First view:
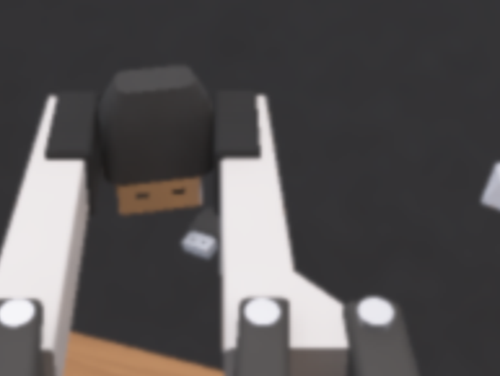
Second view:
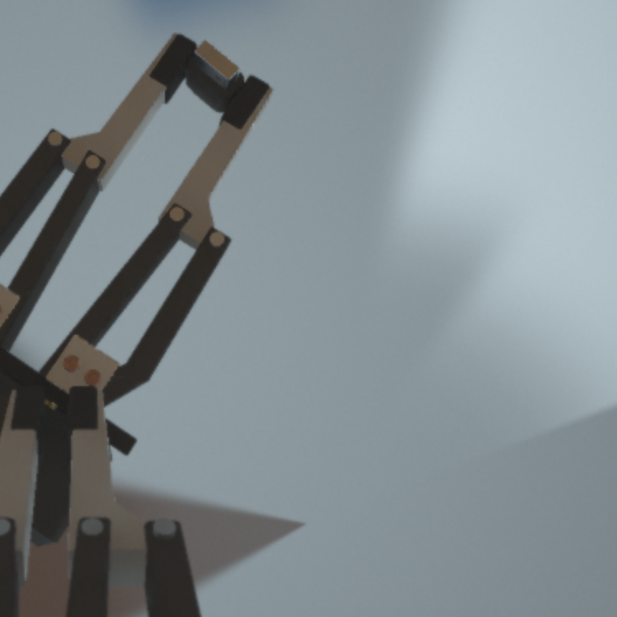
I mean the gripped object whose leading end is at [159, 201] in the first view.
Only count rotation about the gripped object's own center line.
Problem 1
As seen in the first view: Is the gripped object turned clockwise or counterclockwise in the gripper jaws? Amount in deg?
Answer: Counterclockwise, 10 degrees
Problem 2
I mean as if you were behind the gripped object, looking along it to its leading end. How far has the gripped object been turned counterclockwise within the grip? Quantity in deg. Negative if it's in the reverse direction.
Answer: 10
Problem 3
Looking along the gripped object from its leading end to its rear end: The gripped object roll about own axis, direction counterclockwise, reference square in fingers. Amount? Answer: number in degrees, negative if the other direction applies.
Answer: -10
